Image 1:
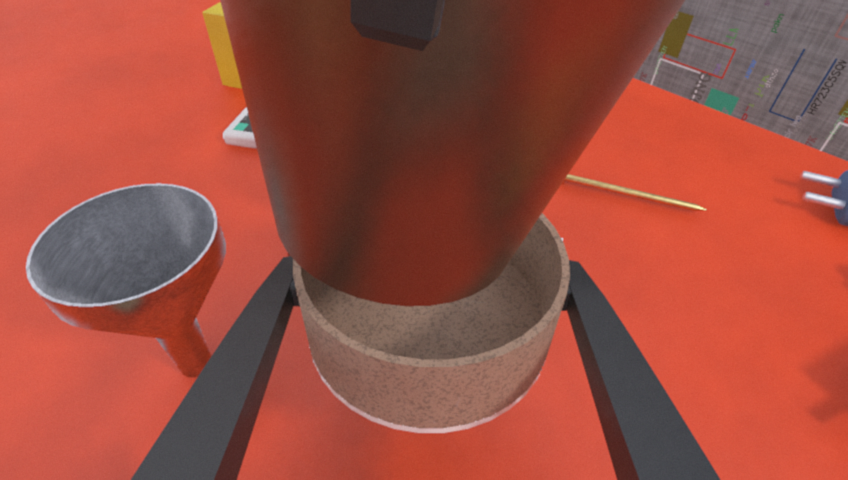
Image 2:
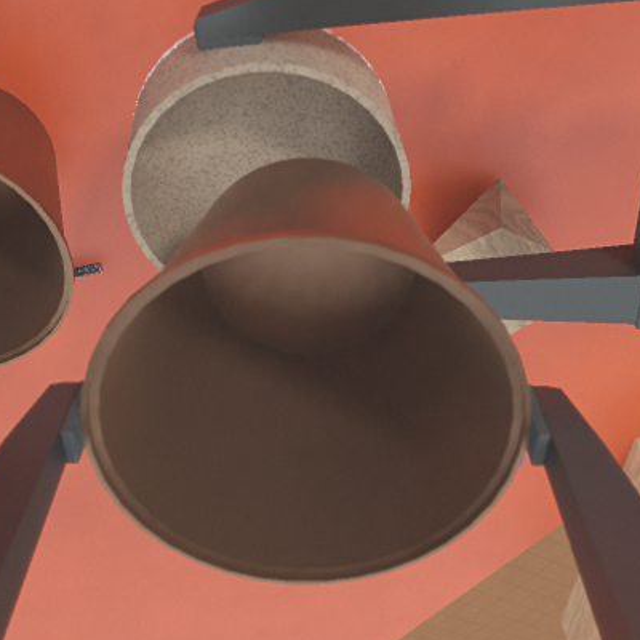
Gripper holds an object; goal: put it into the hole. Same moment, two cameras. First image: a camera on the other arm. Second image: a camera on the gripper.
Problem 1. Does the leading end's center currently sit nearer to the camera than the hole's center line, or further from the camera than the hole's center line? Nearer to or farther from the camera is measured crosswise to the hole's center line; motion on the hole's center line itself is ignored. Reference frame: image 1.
nearer

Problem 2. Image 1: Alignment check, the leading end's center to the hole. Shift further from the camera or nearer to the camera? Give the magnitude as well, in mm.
7.1 mm further

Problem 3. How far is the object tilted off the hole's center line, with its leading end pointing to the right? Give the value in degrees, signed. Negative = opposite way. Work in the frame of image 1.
-9

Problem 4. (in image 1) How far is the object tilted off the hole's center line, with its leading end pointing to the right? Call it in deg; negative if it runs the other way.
-9

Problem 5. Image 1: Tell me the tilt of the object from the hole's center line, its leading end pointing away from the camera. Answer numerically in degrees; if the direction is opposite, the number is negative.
-3

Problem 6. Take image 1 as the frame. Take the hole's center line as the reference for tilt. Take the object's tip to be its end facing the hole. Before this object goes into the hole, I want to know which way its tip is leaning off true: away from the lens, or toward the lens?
Toward the lens
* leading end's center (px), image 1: (397, 218)
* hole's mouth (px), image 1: (431, 250)
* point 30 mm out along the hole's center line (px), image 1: (435, 146)
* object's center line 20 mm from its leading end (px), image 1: (412, 136)
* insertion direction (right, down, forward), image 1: [-0.02, 0.74, 0.68]
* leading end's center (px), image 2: (308, 264)
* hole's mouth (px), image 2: (268, 202)
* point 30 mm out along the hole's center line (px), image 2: (273, 280)
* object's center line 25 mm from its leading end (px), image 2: (308, 323)
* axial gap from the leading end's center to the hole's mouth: 16.1 mm
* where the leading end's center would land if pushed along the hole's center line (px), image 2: (303, 224)
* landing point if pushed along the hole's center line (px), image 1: (398, 270)

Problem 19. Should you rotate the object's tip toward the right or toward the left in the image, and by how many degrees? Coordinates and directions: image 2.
Toward the left, 4°

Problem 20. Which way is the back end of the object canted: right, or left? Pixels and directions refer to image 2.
It's canted left.
